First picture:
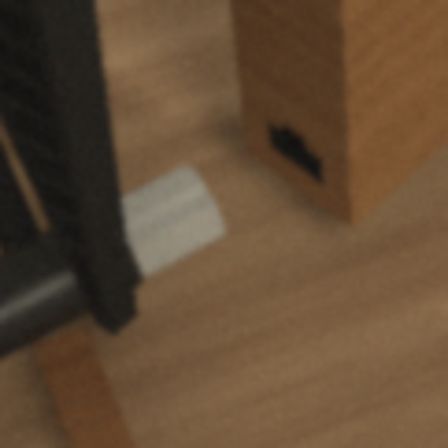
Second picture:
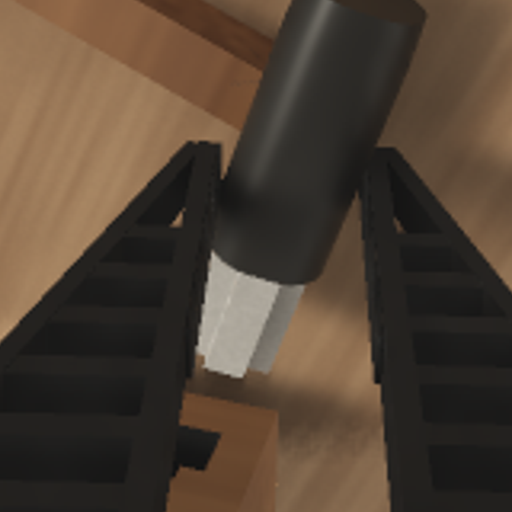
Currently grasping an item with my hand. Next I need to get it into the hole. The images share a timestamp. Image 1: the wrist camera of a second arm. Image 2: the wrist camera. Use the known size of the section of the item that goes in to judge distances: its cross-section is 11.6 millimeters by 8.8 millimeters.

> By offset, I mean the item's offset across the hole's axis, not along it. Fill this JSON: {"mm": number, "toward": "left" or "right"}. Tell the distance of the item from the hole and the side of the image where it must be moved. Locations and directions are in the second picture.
{"mm": 7.1, "toward": "left"}
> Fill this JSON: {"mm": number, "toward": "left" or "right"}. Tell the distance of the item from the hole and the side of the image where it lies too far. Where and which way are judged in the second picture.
{"mm": 7.1, "toward": "right"}
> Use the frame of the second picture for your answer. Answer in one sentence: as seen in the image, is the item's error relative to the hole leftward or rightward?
Its error is rightward.
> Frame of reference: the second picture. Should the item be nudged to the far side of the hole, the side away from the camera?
No
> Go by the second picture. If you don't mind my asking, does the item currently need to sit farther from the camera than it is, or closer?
closer
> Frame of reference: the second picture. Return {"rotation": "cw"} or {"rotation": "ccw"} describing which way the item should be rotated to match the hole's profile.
{"rotation": "cw"}
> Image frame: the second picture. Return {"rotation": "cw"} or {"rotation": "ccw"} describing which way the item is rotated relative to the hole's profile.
{"rotation": "ccw"}
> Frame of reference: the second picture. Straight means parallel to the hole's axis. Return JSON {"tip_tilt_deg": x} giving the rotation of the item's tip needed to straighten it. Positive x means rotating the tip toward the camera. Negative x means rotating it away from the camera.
{"tip_tilt_deg": 3}
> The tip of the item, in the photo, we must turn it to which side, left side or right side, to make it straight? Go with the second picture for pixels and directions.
right
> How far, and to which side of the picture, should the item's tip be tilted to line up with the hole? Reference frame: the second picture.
17° to the right
